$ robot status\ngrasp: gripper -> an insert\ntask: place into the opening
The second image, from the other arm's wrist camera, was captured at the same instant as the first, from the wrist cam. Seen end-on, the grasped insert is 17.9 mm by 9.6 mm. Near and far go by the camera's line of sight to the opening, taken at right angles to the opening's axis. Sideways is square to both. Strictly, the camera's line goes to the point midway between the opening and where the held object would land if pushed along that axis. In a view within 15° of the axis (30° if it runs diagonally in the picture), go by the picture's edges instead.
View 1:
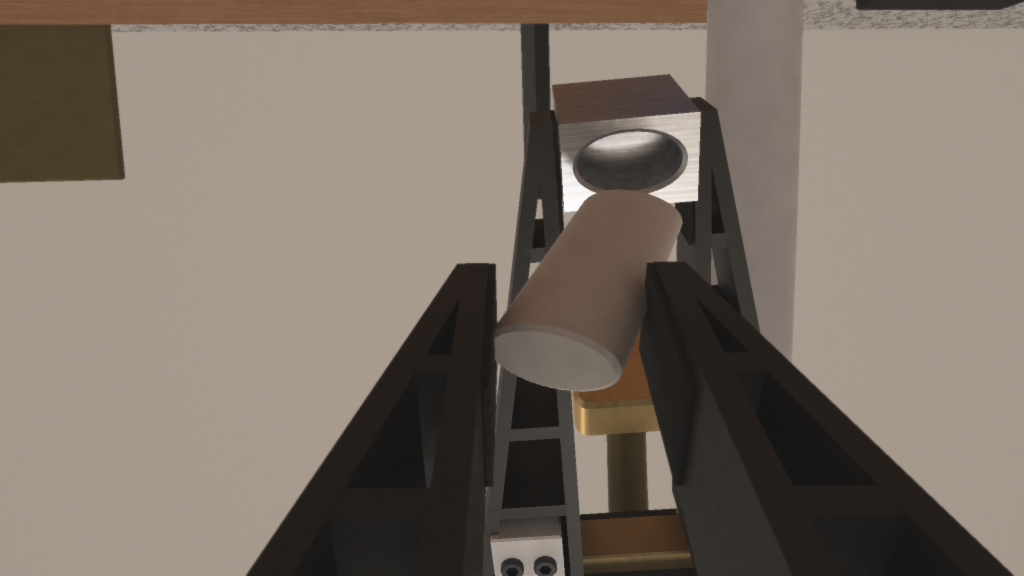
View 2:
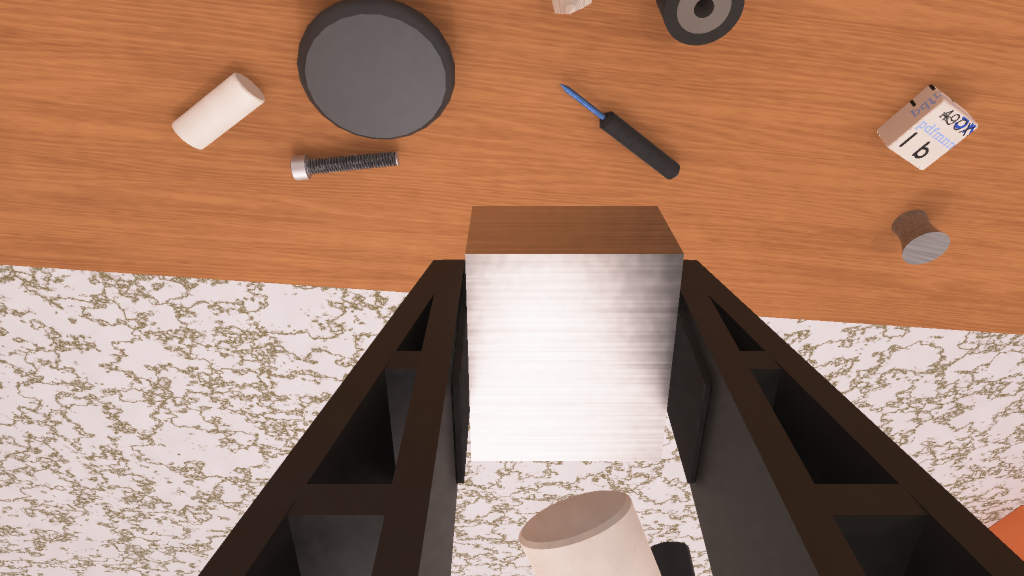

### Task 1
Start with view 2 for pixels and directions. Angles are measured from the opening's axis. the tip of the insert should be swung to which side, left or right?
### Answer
right

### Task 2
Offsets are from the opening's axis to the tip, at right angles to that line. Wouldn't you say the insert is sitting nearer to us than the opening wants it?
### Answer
Yes

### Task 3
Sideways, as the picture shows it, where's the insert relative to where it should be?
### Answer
Too far right

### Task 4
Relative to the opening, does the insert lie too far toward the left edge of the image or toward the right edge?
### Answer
It lies too far toward the right edge.

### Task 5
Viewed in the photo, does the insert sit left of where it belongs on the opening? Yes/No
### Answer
No
